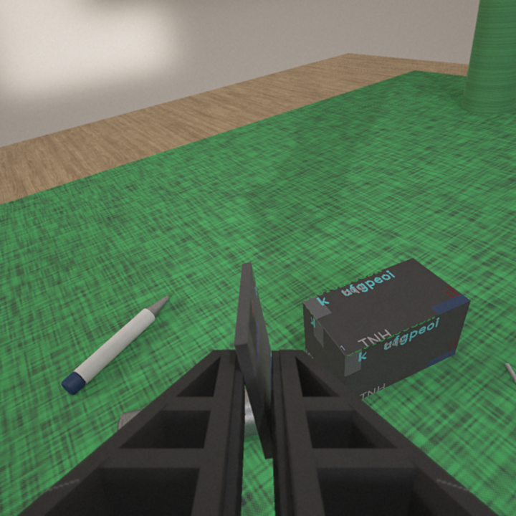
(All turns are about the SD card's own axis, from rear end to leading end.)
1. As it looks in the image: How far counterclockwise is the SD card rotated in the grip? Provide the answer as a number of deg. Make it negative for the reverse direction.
12
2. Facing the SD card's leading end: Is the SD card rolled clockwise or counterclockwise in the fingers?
clockwise
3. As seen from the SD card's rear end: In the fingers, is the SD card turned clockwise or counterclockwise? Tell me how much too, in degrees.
counterclockwise, 12°
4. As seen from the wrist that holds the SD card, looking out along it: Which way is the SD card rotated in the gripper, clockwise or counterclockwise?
counterclockwise
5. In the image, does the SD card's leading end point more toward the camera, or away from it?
away
